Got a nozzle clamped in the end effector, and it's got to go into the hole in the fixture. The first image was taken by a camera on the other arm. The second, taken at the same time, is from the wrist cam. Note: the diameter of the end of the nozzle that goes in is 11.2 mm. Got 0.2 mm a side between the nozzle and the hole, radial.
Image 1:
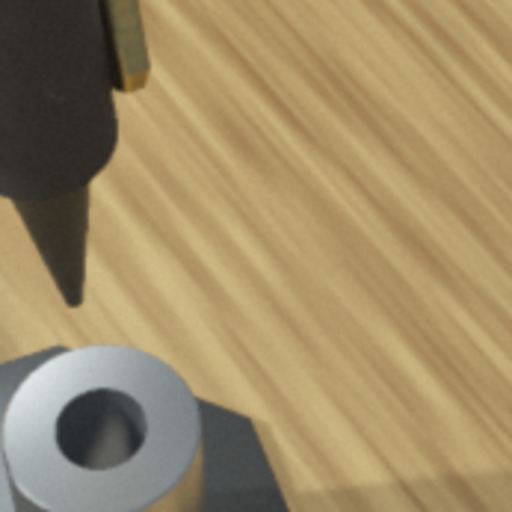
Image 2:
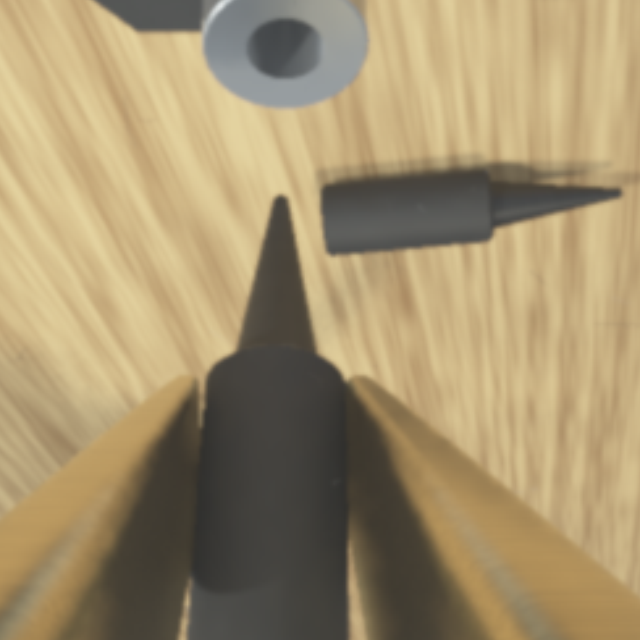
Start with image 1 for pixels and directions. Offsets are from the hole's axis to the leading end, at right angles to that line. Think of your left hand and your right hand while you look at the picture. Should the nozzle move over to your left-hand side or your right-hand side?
It should move over to the right-hand side.
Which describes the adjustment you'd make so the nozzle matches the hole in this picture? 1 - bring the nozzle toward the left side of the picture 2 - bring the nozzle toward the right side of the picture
2
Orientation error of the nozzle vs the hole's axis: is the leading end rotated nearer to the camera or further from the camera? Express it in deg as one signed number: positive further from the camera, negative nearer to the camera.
-2
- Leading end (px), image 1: (74, 300)
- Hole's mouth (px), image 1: (100, 428)
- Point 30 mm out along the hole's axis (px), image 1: (81, 298)
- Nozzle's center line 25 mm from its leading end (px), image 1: (45, 167)
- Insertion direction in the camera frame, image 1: [-0.03, 0.64, 0.77]
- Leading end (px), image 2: (281, 200)
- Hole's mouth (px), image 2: (285, 49)
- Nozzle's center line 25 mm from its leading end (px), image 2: (276, 351)
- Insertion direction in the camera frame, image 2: [0.00, -0.85, 0.52]
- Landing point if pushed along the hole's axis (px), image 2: (280, 47)
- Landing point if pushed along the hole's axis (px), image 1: (93, 427)
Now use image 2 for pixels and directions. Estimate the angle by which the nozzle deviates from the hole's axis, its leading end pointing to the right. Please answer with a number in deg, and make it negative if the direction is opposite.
1
